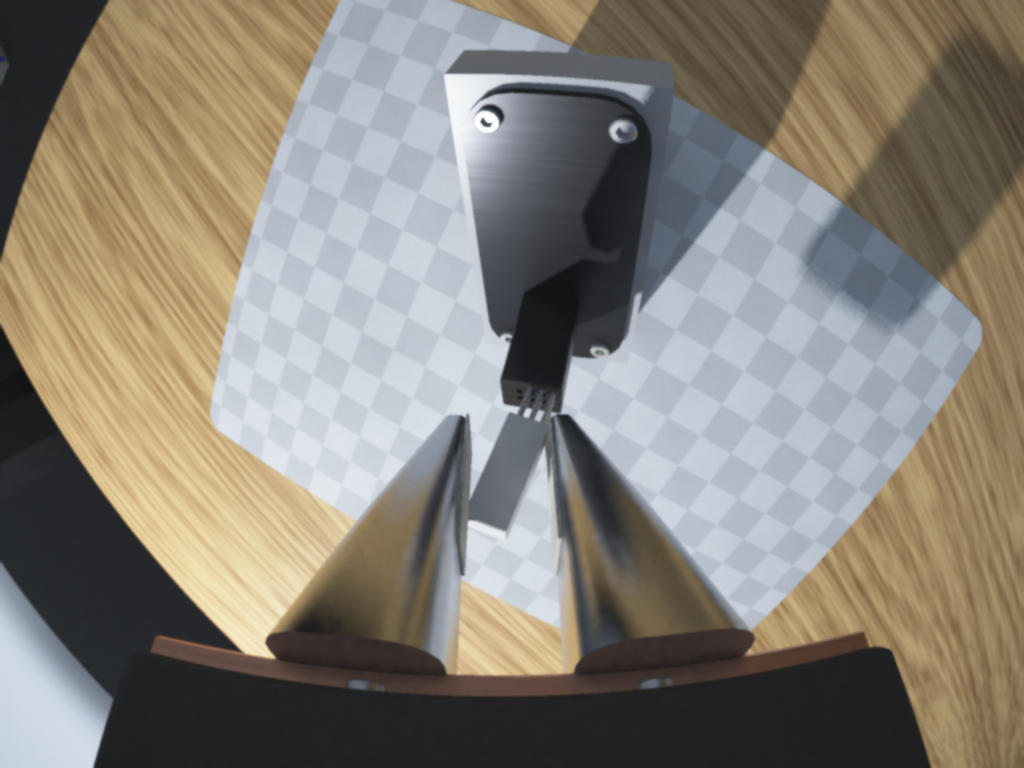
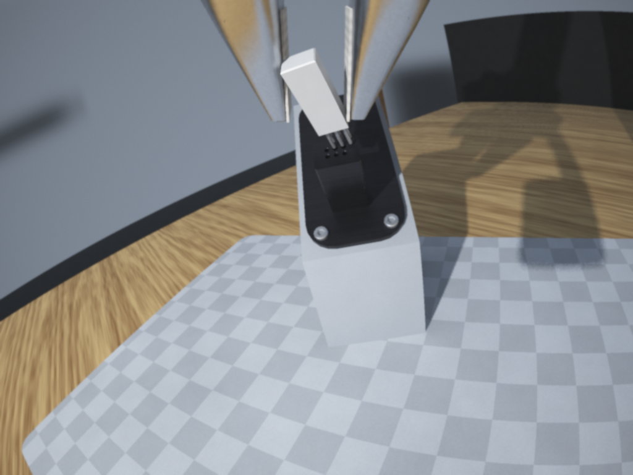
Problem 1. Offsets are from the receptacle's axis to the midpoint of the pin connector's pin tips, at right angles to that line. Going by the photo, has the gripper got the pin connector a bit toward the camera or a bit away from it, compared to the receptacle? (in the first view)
A bit toward the camera, 3.0 mm.

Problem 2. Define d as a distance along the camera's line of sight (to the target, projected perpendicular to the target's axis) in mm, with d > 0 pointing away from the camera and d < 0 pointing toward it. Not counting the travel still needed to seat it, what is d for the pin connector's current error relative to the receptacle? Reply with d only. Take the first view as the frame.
-3.0

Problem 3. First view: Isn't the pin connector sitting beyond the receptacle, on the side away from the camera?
No

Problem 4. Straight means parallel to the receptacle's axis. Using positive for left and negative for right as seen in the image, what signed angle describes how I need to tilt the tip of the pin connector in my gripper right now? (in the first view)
9°

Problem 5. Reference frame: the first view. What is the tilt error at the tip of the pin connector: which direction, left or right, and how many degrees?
Right, 9°

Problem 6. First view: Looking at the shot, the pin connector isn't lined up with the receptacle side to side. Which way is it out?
Right

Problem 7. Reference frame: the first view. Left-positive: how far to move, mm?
2.0 mm

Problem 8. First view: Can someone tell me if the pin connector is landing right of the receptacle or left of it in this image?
It's landing right of it.
